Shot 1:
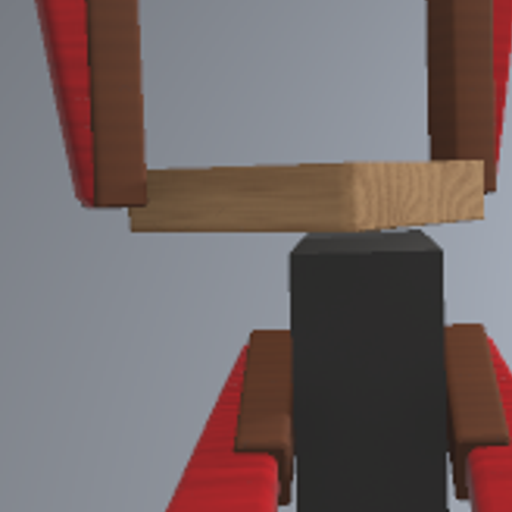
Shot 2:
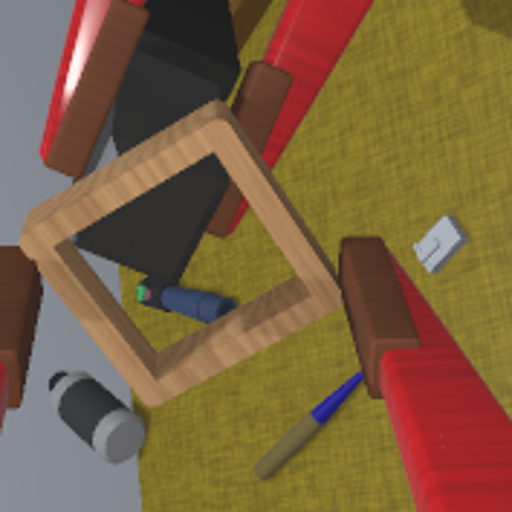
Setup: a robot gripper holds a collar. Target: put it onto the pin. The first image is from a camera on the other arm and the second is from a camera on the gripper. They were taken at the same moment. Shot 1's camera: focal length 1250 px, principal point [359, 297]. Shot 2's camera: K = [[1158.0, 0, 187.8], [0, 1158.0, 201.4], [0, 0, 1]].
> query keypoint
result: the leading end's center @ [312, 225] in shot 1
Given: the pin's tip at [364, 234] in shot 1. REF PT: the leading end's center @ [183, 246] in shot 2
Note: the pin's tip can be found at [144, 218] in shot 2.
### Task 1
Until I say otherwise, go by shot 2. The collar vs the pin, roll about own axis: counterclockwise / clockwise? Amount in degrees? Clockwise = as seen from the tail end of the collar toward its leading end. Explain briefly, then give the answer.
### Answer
Across its leading end, its midline runs from [87, 301] to [282, 188]
Matched to the pin, that would run from [136, 336] to [233, 148]
So it's rolled about 33° clockwise
So: 33° clockwise
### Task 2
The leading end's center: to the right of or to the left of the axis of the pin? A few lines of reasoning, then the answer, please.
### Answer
Leading end at [183, 246], pin at [144, 218]
Gap along the axis ≈ 1.3 mm
Pushed straight on, it lands at [183, 242]
Its miss has a component of 38.3 px right
Scale that way ≈ 6.01 px/mm
Offset = 38.3 / 6.01 = 6.4 mm
So: right
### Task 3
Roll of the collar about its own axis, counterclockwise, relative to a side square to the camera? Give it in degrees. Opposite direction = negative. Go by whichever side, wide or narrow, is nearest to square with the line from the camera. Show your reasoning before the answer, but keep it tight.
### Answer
Across its leading end, its midline runs from [87, 301] to [282, 188]
Square to the camera, that would run from [67, 249] to [298, 242]
So it's rolled about 31° counterclockwise
So: 31
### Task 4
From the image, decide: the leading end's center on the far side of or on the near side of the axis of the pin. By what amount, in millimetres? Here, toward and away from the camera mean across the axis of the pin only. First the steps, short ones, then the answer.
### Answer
Shot 2: leading end at [183, 246], pin at [144, 218]
Shot 1: leading end at [312, 225], pin at [364, 234]
Let g be the gap along the axis, d the offset away from shot 2's camera, and s the offset to the right in shot 2
s ≈ 6.4 mm
In shot 2 it looks 4.4 mm out along the axis: 0.44 g + 0.9 d - 0.03 s = 4.4
In shot 1 it looks 1.4 mm out along the axis: 1.0 g + 0.04 d - 0.02 s = 1.4
Solving: g = 1.4 mm, d = 4.4 mm
So: 4.4 mm to the far side
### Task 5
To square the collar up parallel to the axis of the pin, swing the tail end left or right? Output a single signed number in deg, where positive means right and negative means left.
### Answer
0
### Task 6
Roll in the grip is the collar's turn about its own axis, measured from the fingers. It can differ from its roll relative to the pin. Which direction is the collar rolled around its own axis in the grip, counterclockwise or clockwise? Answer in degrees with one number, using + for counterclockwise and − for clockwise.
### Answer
31
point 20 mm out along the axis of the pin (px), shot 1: [360, 94]
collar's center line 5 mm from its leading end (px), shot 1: [311, 191]
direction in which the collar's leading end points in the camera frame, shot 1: [0.03, 0.99, 0.10]
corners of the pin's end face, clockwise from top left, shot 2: [117, 154], [214, 195], [170, 279], [76, 241]
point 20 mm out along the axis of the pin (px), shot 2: [142, 276]
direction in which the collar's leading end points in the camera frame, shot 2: [-0.02, -0.42, 0.91]
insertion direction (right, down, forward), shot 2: [-0.02, -0.42, 0.91]
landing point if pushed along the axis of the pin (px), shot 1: [312, 235]
